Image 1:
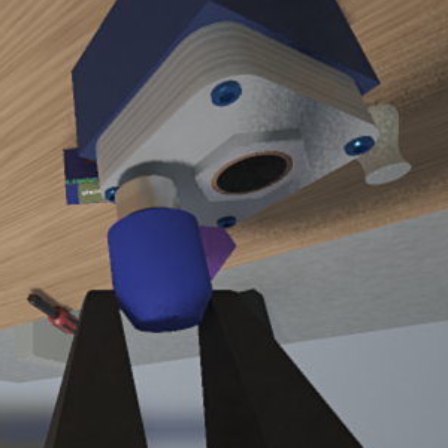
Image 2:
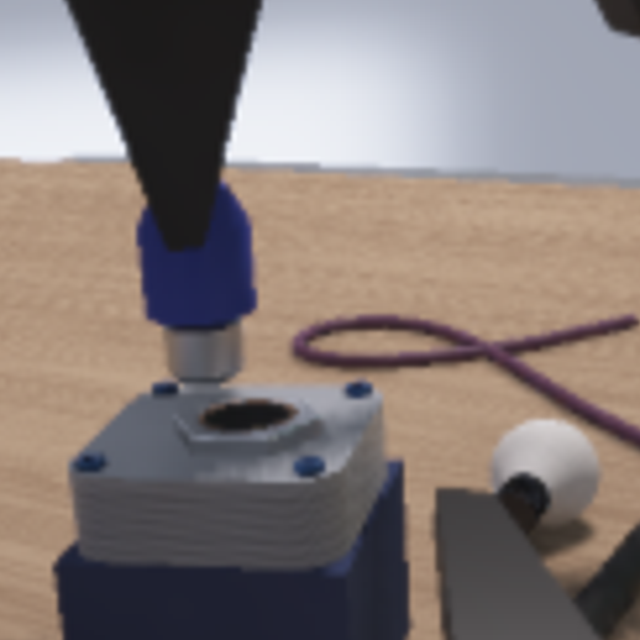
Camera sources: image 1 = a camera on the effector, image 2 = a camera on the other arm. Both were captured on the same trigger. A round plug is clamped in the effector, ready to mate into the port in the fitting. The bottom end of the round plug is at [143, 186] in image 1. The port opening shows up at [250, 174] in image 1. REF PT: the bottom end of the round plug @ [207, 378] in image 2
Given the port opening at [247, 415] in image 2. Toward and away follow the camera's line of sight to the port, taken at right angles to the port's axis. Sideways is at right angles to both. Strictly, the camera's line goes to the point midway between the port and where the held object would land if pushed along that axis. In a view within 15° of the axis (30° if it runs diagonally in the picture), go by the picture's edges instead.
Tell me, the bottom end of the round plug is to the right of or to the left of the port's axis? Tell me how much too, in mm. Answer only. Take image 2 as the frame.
Left, 7.1 mm

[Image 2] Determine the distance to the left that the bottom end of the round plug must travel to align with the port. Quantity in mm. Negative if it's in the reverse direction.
-7.1

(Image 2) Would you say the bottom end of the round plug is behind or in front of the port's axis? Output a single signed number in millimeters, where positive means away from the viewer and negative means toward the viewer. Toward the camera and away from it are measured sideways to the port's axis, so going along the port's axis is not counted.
+26.1

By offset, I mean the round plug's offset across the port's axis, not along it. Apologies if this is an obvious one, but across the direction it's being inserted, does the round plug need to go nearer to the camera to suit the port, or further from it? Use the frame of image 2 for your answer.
nearer

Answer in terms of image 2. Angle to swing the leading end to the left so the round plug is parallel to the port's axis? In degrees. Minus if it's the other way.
0.0

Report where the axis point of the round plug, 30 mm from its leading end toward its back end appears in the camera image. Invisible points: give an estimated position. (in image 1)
[160, 289]

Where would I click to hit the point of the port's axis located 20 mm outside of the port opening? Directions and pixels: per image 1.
[271, 242]

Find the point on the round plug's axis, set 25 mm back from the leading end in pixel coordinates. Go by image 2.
[196, 256]

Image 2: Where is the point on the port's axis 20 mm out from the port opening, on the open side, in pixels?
[238, 311]

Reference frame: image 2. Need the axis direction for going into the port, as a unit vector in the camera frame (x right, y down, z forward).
[0.08, 0.93, 0.35]

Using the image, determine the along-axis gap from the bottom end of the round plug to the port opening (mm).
0.2 mm

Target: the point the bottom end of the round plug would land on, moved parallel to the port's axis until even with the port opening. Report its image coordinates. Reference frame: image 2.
[207, 378]

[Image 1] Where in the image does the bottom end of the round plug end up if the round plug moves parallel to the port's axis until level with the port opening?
[143, 185]

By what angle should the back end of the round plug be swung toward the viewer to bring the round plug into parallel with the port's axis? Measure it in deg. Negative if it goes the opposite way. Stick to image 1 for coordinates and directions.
0.0
